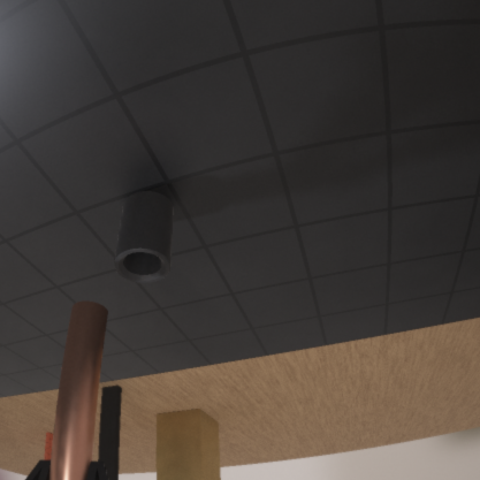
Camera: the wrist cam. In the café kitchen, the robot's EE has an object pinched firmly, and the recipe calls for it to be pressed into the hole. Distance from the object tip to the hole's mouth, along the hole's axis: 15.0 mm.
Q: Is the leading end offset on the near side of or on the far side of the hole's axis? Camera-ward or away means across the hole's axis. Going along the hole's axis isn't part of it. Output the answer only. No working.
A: Far side
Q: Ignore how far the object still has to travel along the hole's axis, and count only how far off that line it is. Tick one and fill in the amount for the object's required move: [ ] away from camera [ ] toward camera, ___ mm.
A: Toward camera, 11.9 mm
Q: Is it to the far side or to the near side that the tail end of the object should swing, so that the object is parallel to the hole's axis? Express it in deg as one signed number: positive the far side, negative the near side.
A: -2
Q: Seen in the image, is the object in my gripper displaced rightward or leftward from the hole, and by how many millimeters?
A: Leftward, 18.5 mm
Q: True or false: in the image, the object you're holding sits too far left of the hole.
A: True
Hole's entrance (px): (142, 267)
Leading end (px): (90, 310)
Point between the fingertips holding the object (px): (72, 464)
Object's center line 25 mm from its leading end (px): (81, 370)
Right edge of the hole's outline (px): (161, 269)
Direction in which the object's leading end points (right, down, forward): [-0.02, -0.90, 0.44]
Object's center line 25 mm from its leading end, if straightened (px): (82, 369)
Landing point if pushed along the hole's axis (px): (94, 279)
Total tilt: 3°
